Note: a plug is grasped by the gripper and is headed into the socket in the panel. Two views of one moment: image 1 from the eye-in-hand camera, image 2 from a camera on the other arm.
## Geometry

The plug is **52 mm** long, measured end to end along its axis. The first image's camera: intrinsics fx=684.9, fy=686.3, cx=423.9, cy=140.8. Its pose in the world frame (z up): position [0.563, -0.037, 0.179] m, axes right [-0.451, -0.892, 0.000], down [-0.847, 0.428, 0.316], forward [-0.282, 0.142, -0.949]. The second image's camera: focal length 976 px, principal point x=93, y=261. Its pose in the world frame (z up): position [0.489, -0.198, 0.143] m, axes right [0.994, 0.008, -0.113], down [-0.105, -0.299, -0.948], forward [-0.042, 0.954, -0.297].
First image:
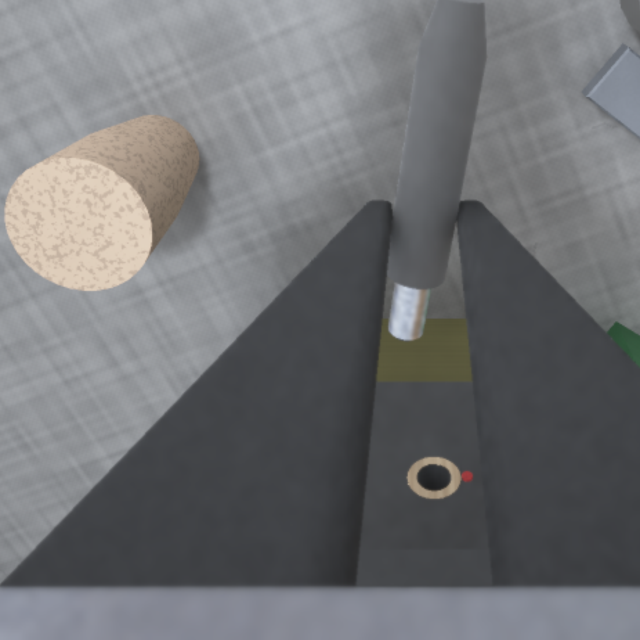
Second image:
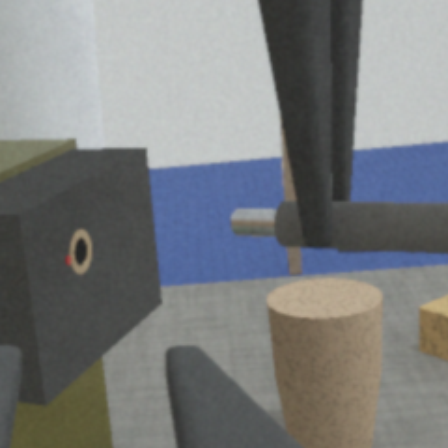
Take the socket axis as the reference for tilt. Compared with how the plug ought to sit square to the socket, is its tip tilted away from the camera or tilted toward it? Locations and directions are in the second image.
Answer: Away from the camera
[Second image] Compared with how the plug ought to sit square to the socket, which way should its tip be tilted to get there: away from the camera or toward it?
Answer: Toward it
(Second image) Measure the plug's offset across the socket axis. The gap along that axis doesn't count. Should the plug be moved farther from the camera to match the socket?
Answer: No
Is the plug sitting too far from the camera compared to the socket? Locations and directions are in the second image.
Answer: Yes
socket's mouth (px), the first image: x=434, y=477
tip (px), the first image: x=404, y=333
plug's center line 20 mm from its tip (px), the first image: x=424, y=218
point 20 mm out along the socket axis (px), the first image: x=434, y=383
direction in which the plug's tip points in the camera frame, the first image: [-0.15, 0.92, 0.35]
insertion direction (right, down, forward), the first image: [0.00, 0.95, 0.32]
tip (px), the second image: x=234, y=222
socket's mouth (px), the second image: x=80, y=251
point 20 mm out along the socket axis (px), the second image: x=165, y=255
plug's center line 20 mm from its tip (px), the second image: x=327, y=225
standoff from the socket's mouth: 34 mm
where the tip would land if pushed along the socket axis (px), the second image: x=87, y=218
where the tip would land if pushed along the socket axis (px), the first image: x=406, y=504
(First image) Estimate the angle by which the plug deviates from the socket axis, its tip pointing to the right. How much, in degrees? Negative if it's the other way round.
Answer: -9
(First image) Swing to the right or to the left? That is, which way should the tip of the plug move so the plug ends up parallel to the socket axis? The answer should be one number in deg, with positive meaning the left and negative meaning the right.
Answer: -9
